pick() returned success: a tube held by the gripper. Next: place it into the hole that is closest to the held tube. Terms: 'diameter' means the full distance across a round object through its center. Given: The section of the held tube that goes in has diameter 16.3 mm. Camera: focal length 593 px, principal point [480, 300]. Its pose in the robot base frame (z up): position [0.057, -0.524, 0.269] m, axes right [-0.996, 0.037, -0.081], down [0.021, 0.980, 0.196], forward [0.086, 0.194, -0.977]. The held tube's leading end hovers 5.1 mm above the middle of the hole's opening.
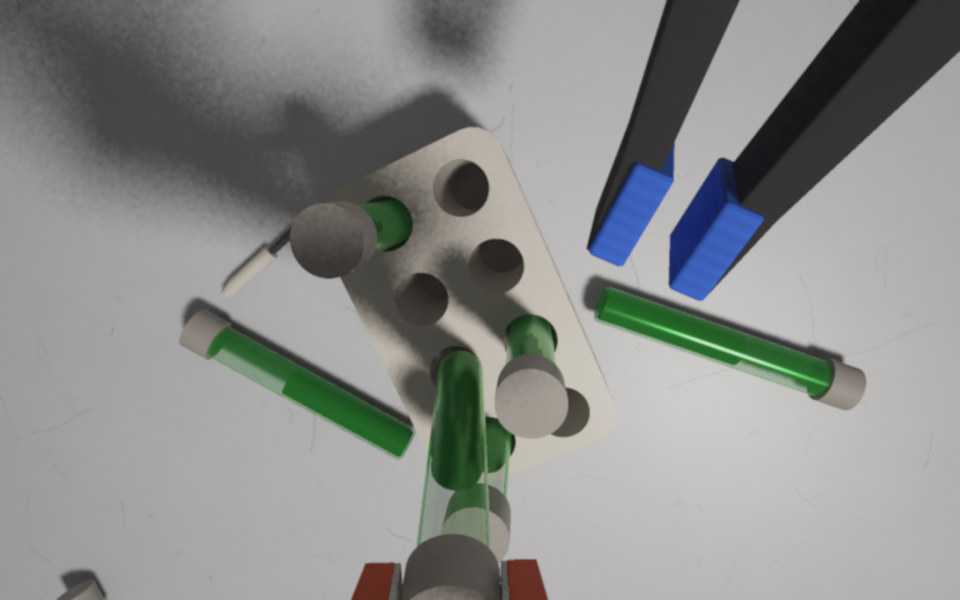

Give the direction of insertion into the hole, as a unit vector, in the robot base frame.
[0.00, 0.00, -1.00]
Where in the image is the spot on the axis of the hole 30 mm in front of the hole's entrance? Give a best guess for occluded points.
[445, 400]
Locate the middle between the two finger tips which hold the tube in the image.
[452, 593]
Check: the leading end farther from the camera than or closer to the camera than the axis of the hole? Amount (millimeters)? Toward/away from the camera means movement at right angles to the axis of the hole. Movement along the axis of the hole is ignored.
3.0 mm closer
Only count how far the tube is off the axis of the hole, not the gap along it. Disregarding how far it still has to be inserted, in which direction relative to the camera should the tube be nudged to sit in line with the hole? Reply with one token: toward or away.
away
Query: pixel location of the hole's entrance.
[456, 371]
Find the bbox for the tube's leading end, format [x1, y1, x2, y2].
[441, 352, 480, 388]
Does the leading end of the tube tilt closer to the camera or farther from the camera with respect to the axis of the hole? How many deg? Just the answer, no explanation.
3.8 deg closer
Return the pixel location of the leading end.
[460, 370]
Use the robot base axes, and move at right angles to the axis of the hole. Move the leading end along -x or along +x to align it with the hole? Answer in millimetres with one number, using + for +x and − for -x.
2.4
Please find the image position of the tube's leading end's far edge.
[454, 387]
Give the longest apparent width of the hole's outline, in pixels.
53
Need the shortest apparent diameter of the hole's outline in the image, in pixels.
50
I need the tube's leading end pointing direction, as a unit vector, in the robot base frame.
[0.09, -0.11, -0.99]
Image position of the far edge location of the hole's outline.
[447, 395]
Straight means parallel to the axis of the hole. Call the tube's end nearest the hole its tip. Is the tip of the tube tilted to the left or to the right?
The tip is tilted to the left.
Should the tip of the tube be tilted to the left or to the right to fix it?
The tip should be tilted to the right.
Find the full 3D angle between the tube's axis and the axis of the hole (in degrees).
8.1
